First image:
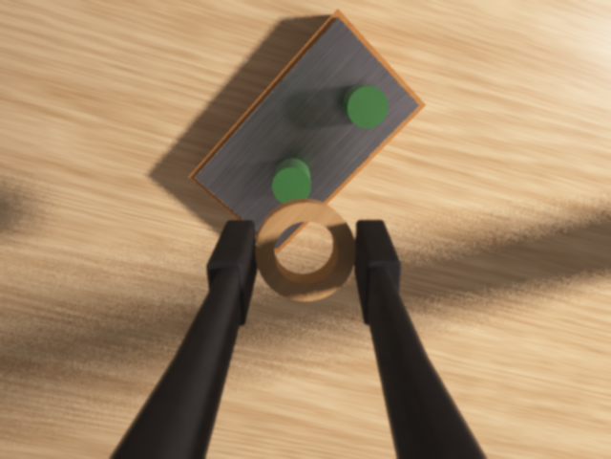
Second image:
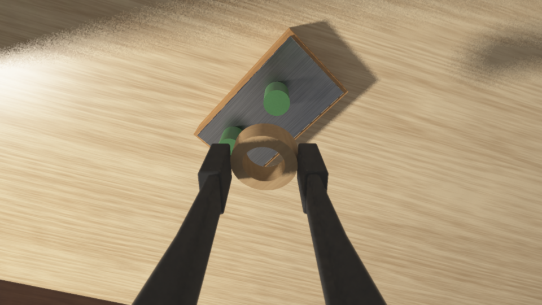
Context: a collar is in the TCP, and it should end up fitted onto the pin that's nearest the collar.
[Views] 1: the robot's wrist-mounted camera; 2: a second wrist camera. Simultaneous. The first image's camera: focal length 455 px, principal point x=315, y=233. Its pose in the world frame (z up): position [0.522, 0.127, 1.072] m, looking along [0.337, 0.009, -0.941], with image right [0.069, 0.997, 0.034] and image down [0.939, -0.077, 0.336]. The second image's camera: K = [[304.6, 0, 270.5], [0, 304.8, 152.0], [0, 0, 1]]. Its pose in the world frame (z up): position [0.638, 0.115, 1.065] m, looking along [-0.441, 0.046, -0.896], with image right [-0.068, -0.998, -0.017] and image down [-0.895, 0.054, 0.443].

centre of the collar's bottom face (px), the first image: x=303, y=245
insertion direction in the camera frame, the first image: [-0.03, -0.34, 0.94]
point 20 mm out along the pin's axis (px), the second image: x=276, y=112
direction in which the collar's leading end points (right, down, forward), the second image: [0.08, -0.57, 0.82]
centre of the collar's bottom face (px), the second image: x=266, y=150
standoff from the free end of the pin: 0.077 m
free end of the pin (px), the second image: x=276, y=103
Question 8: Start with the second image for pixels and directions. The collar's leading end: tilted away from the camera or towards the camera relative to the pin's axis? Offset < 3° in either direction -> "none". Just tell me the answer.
towards
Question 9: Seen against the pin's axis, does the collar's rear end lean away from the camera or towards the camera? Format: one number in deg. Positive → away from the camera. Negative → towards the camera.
9
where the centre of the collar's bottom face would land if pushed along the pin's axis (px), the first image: x=302, y=187
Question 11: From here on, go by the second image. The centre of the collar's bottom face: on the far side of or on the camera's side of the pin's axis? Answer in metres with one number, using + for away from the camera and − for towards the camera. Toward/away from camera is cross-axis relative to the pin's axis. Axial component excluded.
0.000
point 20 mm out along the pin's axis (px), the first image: x=290, y=197
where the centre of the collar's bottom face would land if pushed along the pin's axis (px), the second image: x=269, y=102
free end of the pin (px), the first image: x=291, y=186
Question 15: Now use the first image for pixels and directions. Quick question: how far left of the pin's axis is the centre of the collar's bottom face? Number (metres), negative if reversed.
-0.005
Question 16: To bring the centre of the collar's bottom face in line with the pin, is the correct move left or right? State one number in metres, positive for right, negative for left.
-0.005
